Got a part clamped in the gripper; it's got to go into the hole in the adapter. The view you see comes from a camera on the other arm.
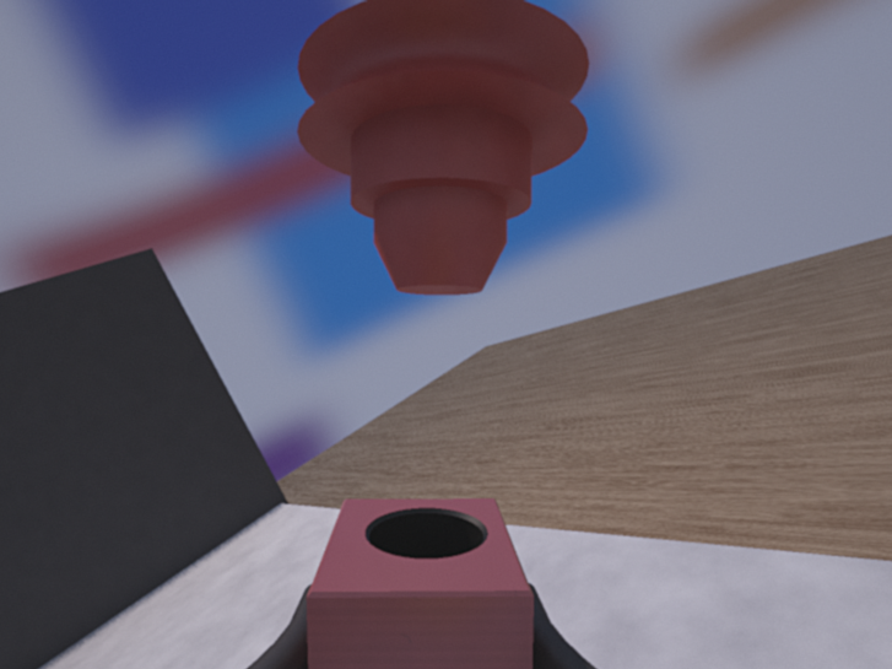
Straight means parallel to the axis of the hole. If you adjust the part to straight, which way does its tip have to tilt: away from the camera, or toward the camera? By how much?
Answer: Away from the camera, 5 degrees
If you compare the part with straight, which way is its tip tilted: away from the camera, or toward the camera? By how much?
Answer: Toward the camera, 5 degrees
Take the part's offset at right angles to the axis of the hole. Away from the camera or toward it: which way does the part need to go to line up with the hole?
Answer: away
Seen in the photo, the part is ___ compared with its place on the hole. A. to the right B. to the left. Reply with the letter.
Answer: A
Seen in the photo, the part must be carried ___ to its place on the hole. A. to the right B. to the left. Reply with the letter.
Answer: B
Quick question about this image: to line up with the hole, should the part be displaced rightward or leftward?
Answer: It should be displaced leftward.
